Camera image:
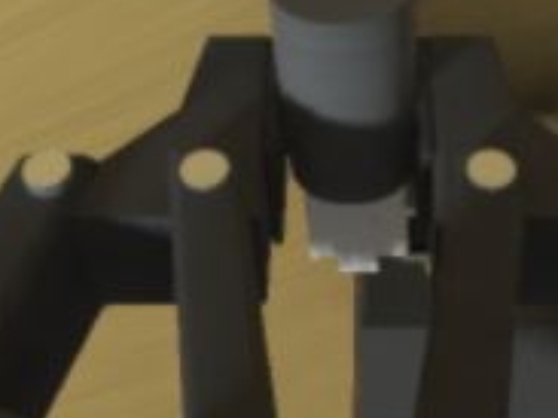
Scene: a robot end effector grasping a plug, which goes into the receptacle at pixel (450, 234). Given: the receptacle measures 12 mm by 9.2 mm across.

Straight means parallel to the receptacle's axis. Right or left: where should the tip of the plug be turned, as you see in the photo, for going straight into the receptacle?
left
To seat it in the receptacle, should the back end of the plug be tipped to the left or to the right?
right
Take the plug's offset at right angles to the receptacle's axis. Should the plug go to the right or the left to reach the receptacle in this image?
The right
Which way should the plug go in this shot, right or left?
It should go right.
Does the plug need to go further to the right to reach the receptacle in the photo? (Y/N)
Y
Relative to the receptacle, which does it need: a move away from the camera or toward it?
away
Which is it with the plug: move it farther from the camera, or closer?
Move it farther from the camera, 9.7 mm.
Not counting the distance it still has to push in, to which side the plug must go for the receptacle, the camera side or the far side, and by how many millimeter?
To the far side, 9.7 mm.
